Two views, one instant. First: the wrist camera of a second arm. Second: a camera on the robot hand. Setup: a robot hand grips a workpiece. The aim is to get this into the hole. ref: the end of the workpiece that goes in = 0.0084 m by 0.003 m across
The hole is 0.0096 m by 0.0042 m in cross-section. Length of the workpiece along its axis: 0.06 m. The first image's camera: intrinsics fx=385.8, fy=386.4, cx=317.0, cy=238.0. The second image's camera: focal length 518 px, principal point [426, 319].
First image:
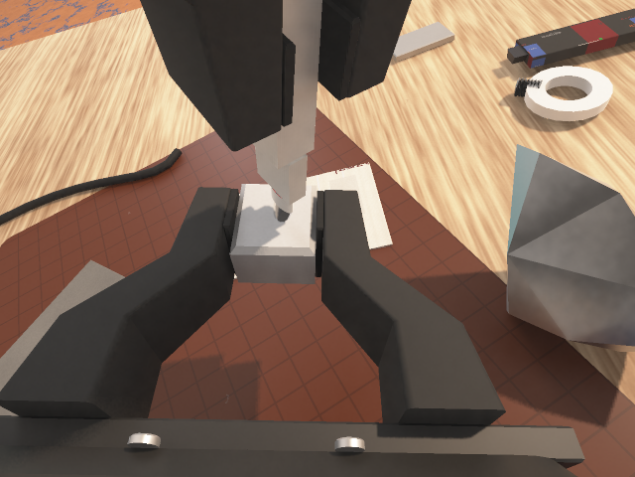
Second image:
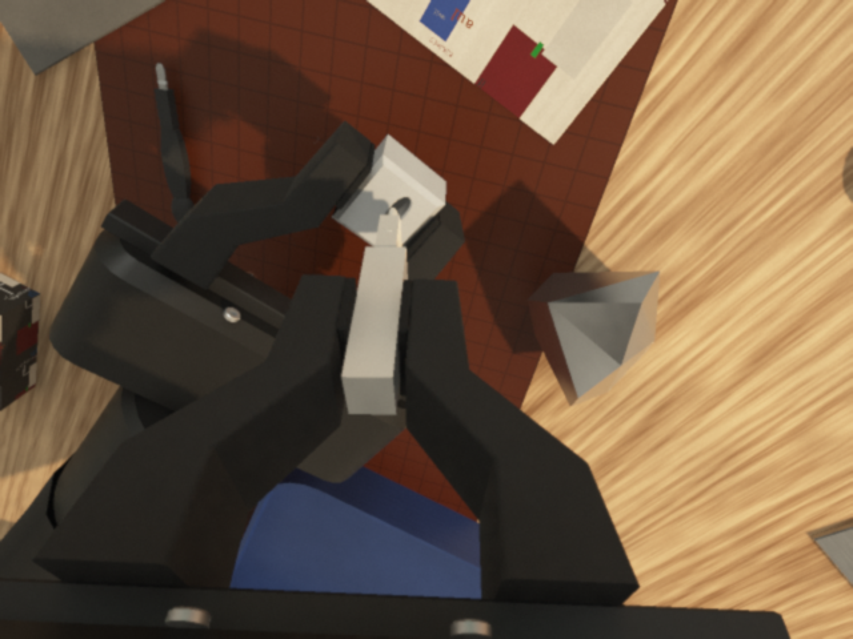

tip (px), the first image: [281, 202]
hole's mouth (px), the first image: [282, 206]
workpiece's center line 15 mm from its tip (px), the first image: [280, 161]
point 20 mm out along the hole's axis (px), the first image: [277, 149]
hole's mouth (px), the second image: [397, 211]
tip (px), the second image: [393, 220]
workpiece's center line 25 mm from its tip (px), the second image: [385, 278]
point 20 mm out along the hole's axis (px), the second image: [391, 249]
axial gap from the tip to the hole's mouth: 3 mm
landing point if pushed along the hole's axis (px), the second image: [394, 214]
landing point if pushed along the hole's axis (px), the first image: [282, 211]

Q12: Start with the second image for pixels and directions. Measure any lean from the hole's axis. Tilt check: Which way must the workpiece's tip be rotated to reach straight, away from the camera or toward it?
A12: The tip must be rotated 3° away from the camera.

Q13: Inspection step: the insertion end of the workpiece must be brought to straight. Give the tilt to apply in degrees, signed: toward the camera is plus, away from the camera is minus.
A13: -3°

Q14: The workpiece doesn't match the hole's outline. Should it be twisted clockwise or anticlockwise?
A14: clockwise

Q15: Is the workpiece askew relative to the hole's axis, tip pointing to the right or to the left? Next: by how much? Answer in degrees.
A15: 1 degree left

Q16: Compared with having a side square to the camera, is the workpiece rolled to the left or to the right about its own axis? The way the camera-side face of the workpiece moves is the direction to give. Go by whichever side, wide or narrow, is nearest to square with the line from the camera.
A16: left

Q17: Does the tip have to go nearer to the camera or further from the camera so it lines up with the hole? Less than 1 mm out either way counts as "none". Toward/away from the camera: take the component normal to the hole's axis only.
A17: nearer

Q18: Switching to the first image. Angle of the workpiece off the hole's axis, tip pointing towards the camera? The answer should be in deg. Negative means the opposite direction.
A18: -3

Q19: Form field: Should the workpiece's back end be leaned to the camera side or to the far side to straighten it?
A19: The back end should be leaned 3° to the far side.
